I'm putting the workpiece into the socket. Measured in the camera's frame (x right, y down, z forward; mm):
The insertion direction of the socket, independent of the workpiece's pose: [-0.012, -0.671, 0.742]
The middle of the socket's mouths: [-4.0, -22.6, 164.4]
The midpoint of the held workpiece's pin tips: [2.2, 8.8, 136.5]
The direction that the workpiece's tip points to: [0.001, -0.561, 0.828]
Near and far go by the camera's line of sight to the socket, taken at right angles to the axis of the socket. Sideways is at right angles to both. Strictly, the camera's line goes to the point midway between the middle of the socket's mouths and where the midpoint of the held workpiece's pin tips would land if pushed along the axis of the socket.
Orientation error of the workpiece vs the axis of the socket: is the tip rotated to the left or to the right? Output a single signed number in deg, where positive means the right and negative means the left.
1
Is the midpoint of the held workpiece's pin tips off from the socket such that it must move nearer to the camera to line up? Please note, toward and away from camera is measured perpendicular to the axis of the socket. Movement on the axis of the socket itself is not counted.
yes
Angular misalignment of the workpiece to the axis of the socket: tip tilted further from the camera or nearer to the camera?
further
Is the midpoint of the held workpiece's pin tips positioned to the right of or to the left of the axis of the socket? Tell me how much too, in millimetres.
5.7 mm right
